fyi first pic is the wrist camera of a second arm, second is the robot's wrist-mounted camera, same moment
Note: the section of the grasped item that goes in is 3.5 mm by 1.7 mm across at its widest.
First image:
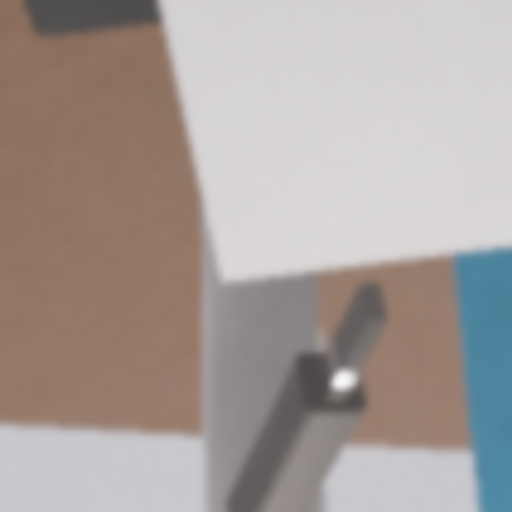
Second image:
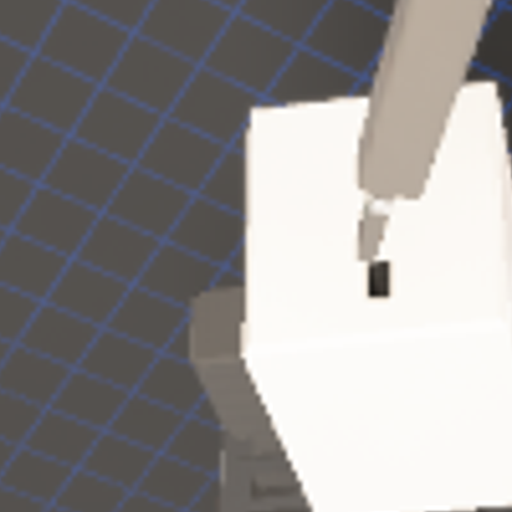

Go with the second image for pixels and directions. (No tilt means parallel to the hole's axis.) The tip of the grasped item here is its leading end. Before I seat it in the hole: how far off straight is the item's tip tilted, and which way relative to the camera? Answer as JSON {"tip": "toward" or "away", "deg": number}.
{"tip": "away", "deg": 8}
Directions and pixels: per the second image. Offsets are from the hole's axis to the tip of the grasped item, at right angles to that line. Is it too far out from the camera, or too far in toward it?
Too far in toward the camera, 3 mm.
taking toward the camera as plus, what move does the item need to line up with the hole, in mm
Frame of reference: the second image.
-3 mm
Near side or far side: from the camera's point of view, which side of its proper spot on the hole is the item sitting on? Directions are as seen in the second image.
Near side
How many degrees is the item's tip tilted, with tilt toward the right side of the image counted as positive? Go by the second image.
-18°
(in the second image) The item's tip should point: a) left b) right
b
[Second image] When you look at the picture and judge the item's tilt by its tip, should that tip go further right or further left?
The tip should go further right.
